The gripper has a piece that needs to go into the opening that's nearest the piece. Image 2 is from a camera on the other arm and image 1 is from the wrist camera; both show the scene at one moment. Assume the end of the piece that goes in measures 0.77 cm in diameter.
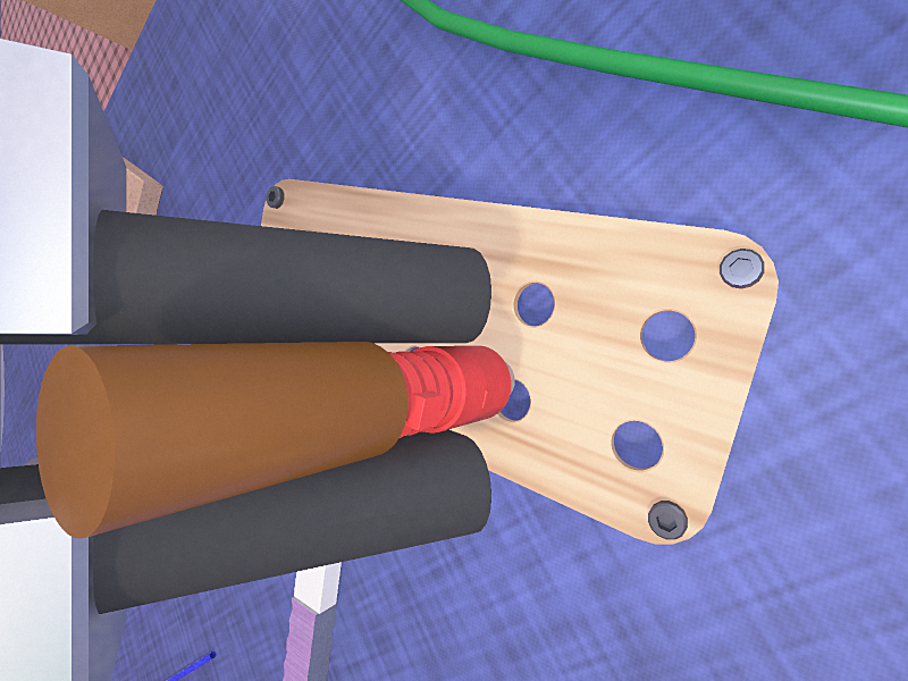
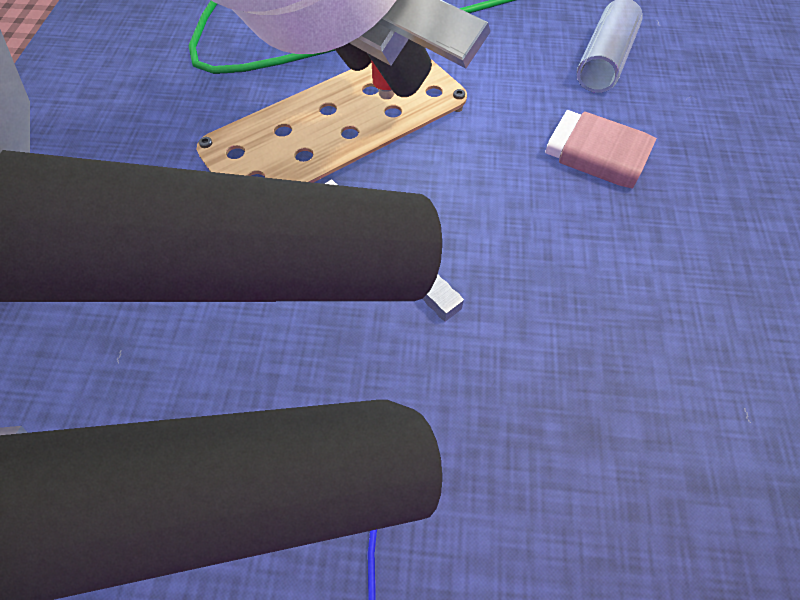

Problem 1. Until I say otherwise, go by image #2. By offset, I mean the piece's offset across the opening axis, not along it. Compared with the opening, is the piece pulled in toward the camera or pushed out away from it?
Pushed out

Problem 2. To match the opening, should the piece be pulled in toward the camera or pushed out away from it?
Pulled in

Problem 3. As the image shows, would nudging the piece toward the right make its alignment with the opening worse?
No
